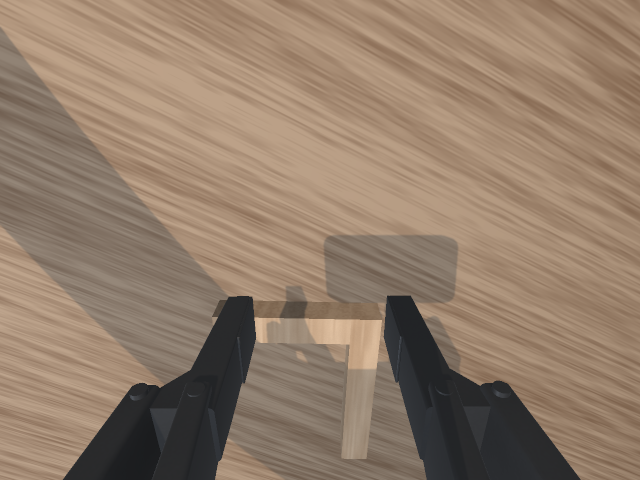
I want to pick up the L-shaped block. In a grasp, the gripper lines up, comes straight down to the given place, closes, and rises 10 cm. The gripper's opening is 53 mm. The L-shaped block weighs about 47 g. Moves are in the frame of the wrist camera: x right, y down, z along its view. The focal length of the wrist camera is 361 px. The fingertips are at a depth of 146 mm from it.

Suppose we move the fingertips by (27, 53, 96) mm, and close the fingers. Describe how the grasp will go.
It's held firmly, and lifts cleanly.
